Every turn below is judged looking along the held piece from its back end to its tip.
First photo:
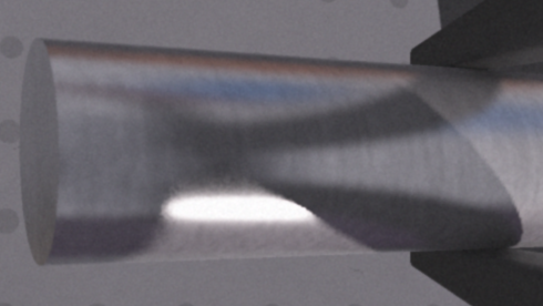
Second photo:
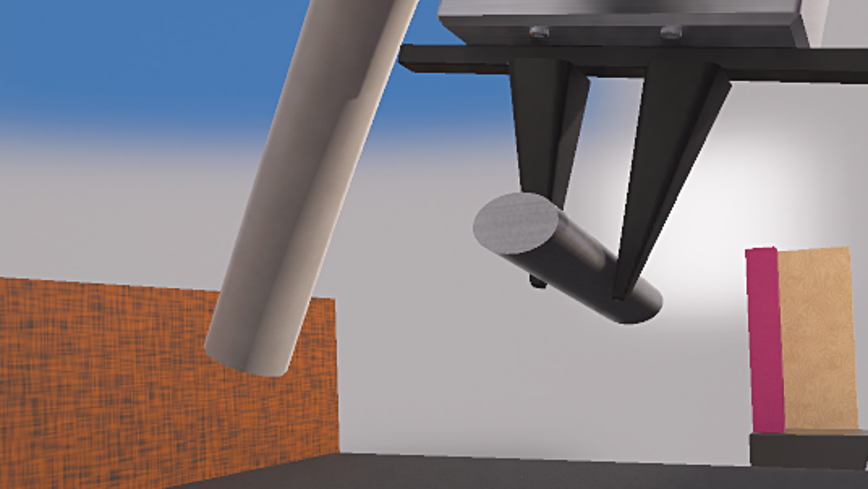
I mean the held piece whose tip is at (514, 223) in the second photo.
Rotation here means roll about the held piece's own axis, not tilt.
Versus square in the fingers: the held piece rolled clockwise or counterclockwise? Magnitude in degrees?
12 degrees clockwise
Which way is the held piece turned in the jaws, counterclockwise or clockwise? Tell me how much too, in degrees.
12 degrees clockwise
